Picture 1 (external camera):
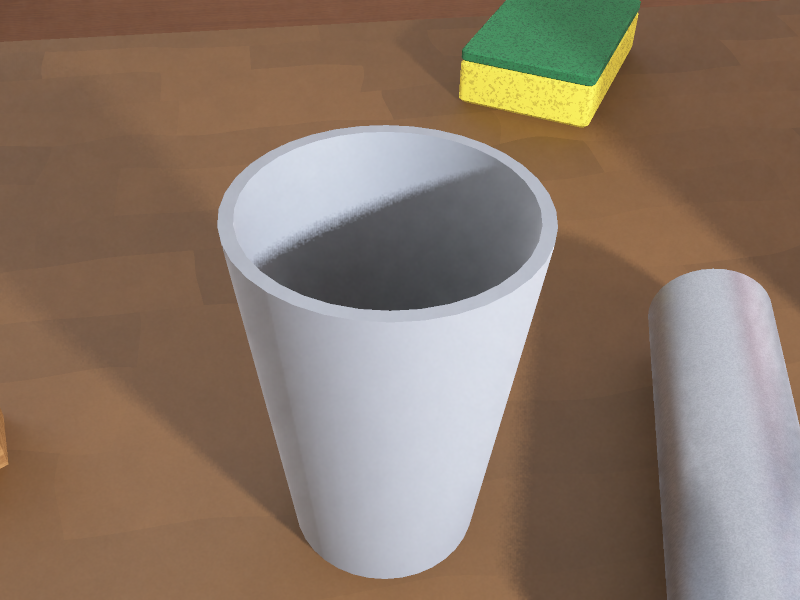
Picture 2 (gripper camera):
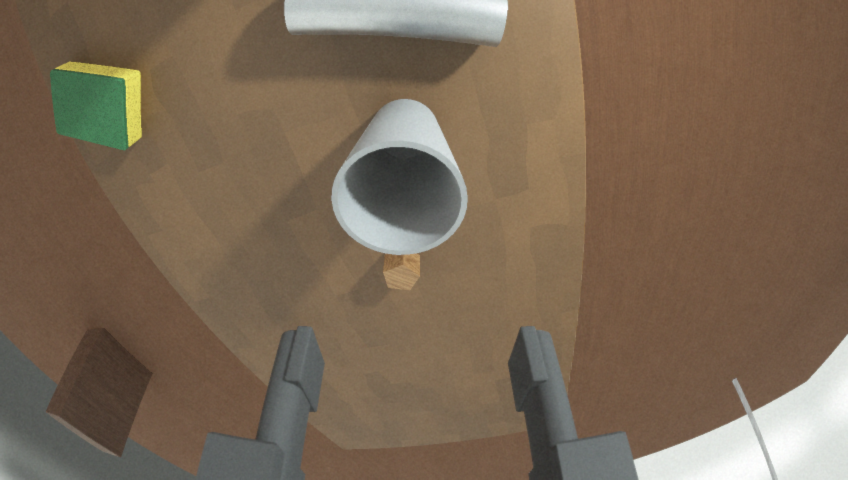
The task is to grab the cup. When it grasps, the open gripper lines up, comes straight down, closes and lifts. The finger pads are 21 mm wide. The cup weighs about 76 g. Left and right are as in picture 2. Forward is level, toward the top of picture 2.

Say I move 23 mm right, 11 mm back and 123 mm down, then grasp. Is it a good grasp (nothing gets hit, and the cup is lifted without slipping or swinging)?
Yes

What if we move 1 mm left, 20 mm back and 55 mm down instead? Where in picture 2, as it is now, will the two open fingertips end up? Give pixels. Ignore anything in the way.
(343, 277) and (483, 278)

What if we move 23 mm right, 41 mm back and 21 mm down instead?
(391, 358) and (535, 354)

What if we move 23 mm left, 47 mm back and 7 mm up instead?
(292, 413) and (444, 419)

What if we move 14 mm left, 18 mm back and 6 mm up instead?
(292, 382) and (471, 387)

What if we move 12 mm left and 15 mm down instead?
(297, 313) and (477, 315)

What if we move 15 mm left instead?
(281, 343) and (472, 347)

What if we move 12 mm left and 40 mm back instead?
(313, 394) and (469, 397)

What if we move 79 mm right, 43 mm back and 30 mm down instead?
(505, 343) and (624, 334)
